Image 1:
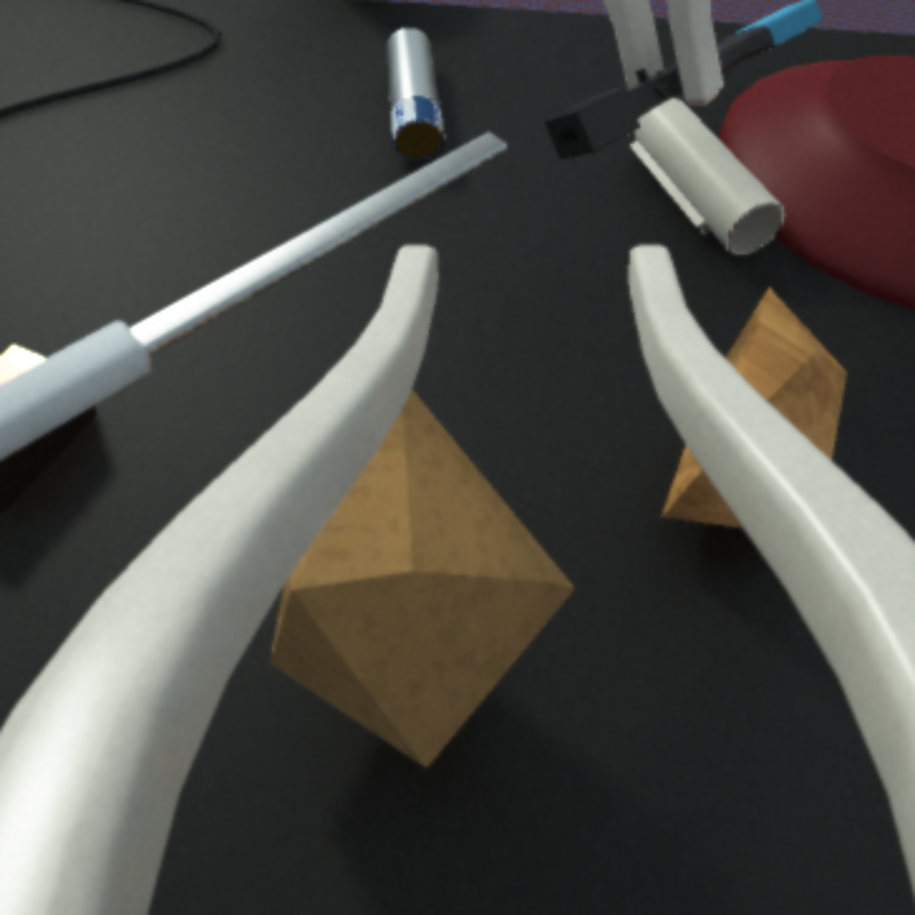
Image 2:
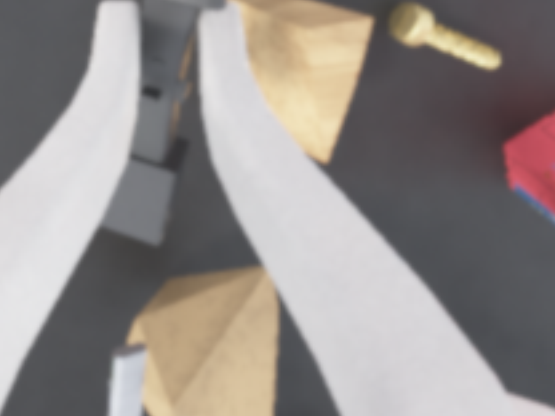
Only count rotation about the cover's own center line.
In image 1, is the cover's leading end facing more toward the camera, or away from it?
Toward
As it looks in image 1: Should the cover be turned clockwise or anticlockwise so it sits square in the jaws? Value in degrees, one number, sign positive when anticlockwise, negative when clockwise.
-15
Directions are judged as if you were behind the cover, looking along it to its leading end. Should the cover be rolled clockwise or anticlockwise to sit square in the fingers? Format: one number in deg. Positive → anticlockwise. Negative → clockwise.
15
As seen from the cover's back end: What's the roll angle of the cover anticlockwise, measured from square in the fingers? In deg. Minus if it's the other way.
-15
